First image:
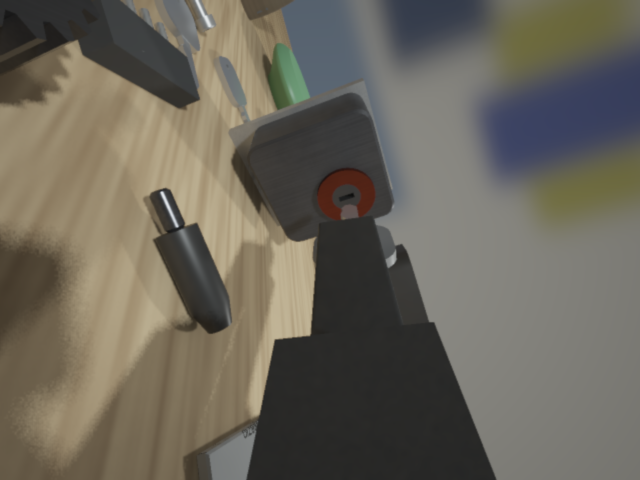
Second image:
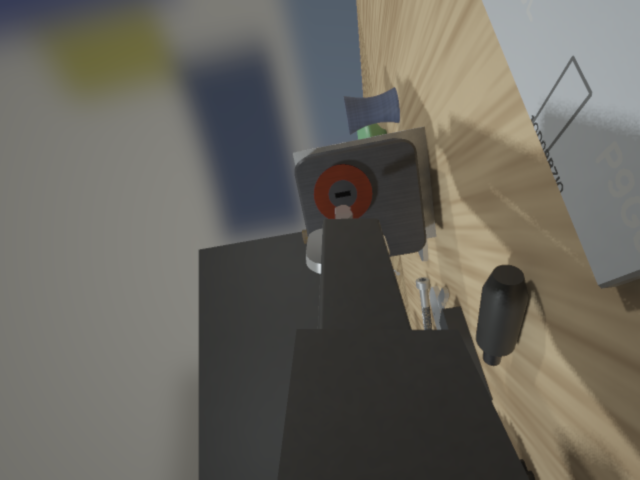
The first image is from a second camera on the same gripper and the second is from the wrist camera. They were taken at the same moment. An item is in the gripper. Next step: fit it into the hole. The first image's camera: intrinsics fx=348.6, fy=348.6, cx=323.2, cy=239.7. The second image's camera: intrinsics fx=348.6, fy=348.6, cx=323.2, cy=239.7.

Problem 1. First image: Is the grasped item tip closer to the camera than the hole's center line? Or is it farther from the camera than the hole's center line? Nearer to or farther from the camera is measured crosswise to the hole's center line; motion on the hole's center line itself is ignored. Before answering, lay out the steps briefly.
Tip at [348, 207], hole at [346, 197]
Gap along the axis ≈ 13.8 mm
Pushed straight in, it lands at [345, 191]
Its miss has a component of 6.2 px closer to the camera
Scale that way ≈ 1.94 px/mm
Offset = 6.2 / 1.94 = 3.2 mm
=> closer

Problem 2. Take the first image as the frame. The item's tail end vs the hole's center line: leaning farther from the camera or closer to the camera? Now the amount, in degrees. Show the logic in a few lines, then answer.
If it were straight, the item would be seen about 32° from end-on
It's seen about 22° from end-on
Its tail end leans 32 - 22 = 10° closer to the camera, so its tip points farther from the camera
=> 10° closer

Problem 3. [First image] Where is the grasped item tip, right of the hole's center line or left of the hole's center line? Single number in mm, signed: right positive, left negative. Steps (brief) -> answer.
Tip at [348, 207], hole at [346, 197]
Gap along the axis ≈ 13.8 mm
Pushed straight in, it lands at [345, 191]
Its miss has a component of 0.3 px left
Scale that way ≈ 2.23 px/mm
Offset = 0.3 / 2.23 = 0.1 mm
=> -0.1
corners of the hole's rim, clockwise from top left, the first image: [338, 197], [353, 192], [354, 197], [339, 201]
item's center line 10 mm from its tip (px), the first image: [349, 216]
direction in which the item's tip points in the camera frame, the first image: [0.02, -0.46, 0.89]
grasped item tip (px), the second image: [343, 207]
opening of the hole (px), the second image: [342, 194]
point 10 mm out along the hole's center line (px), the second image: [342, 198]
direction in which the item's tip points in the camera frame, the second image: [0.02, -0.46, 0.89]
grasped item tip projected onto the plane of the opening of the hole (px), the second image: [343, 201]

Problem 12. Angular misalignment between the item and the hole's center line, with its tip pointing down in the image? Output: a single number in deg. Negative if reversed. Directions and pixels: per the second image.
-10

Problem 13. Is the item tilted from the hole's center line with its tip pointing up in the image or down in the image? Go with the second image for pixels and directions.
up
